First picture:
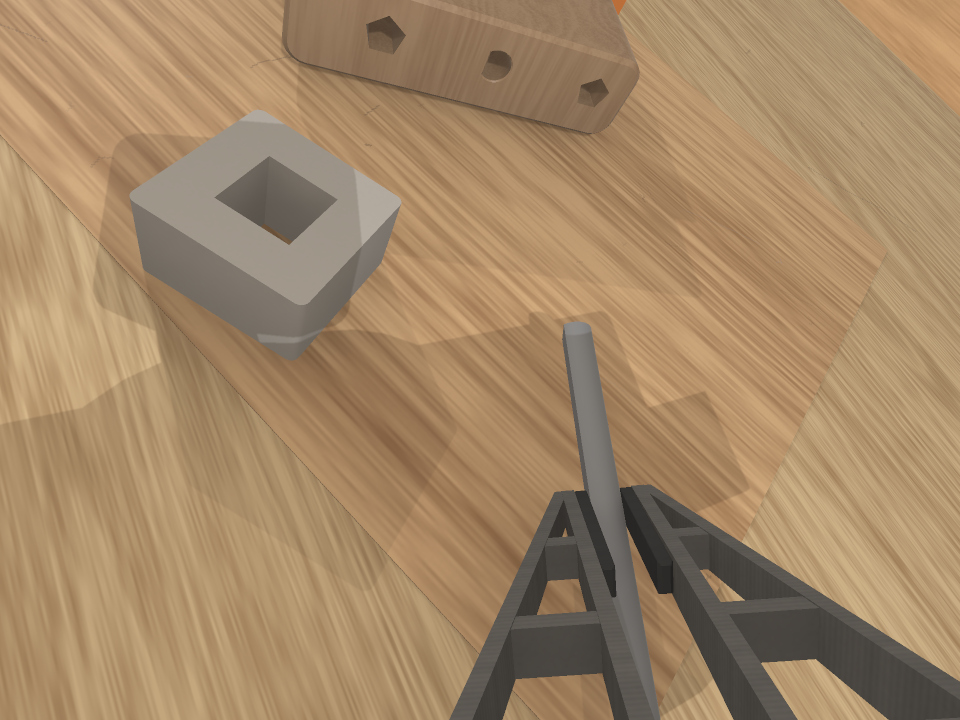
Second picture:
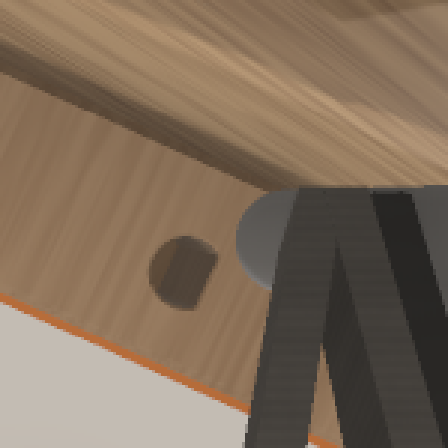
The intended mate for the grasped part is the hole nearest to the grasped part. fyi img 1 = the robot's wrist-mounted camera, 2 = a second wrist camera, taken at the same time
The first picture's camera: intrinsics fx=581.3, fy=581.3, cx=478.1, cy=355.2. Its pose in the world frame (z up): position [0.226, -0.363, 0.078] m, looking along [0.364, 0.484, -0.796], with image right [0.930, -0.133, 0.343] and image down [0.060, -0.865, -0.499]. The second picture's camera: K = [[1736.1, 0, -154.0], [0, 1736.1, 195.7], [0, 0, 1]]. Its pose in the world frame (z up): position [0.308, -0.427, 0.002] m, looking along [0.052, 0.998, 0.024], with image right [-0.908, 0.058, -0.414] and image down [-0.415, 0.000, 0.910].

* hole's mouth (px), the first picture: (495, 66)
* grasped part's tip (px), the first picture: (573, 331)
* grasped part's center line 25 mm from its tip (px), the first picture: (592, 451)
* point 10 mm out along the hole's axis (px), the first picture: (500, 91)
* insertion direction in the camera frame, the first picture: [-0.11, -0.86, 0.49]
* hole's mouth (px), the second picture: (187, 271)
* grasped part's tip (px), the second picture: (286, 241)
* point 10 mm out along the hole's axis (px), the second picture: (202, 276)
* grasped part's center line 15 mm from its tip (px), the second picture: (353, 246)
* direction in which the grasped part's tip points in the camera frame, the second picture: [-0.02, 0.00, 1.00]
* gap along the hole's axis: 76.9 mm
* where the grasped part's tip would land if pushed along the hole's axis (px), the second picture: (139, 216)
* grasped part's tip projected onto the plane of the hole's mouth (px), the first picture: (517, 85)

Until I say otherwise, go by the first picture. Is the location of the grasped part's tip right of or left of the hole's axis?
right

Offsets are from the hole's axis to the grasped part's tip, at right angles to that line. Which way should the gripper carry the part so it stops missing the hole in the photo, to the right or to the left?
It should carry it to the left.

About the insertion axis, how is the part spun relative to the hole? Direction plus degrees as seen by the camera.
CCW 24°

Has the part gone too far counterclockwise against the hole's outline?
Yes

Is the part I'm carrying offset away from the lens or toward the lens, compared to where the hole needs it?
It's offset away from the lens.

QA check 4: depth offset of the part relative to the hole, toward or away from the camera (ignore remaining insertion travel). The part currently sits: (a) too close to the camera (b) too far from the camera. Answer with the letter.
b

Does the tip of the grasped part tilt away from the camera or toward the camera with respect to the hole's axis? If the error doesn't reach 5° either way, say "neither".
neither

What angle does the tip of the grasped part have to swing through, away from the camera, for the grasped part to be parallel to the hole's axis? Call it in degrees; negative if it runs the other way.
0

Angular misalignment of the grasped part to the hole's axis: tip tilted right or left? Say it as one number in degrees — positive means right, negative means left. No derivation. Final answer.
3

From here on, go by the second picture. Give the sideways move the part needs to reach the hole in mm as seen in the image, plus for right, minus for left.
+5.4 mm

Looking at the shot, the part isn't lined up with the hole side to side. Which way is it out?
Left
